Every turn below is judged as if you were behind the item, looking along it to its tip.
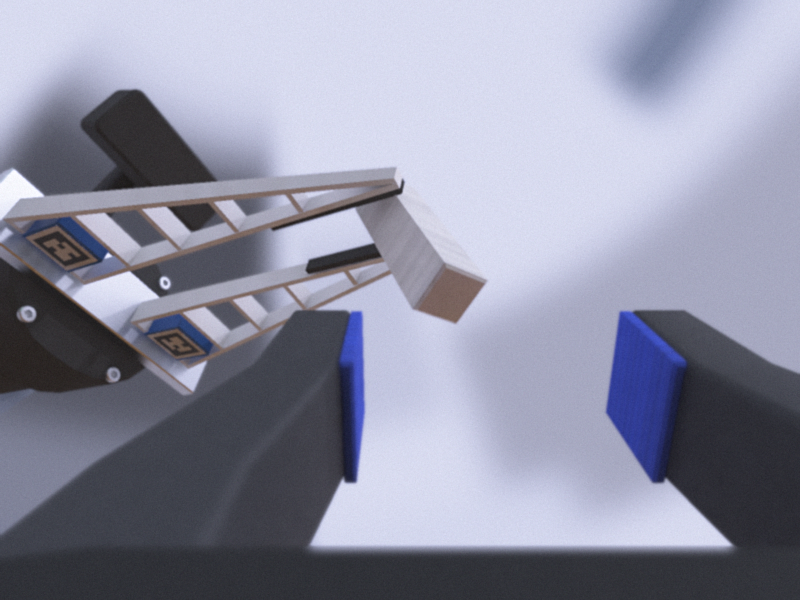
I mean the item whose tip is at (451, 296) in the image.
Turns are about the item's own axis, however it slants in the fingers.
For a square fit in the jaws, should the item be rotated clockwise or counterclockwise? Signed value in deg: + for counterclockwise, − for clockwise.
30
